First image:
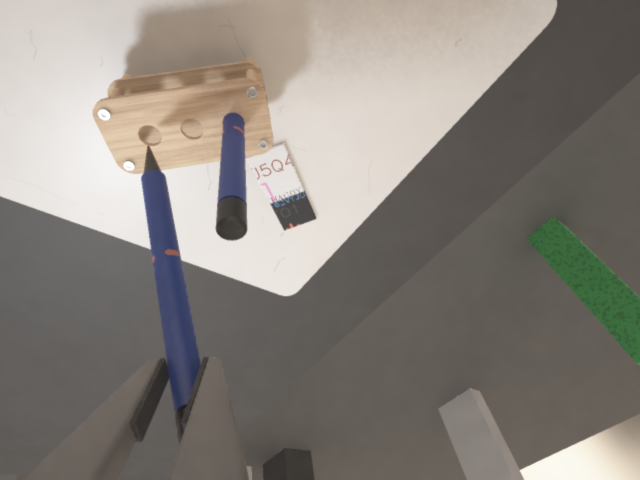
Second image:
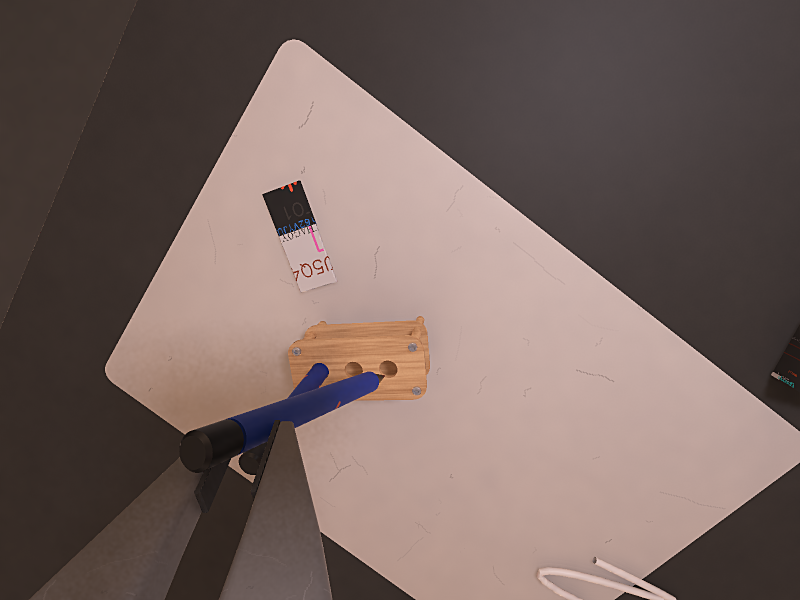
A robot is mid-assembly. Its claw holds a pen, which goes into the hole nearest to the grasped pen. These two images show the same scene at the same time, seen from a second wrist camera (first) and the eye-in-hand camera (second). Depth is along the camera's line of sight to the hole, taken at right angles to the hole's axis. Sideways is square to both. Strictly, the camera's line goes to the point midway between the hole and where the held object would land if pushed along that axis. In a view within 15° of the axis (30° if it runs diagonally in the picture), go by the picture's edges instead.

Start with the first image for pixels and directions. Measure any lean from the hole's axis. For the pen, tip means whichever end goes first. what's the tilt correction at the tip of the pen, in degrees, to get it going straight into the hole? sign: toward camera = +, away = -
-9°
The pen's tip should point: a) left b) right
b
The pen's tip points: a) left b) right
a
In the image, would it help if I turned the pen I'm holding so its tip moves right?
Yes
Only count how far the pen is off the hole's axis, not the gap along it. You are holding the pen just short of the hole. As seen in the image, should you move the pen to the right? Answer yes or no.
No
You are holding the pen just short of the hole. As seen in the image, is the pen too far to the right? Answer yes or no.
Yes
